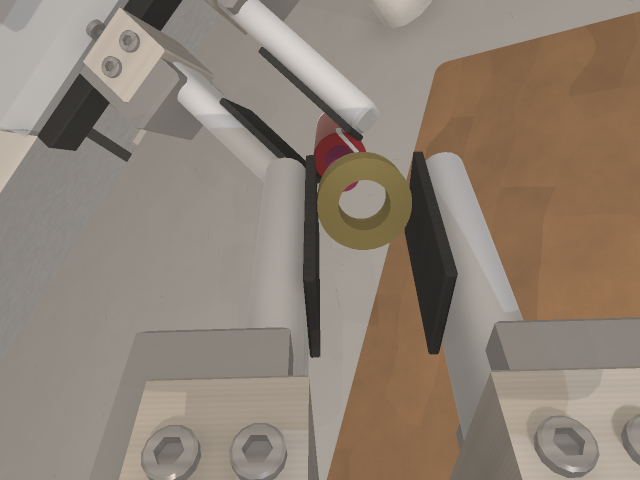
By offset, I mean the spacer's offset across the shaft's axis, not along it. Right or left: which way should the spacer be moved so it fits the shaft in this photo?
left
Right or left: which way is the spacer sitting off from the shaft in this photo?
right
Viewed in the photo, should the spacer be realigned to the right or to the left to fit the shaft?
Left
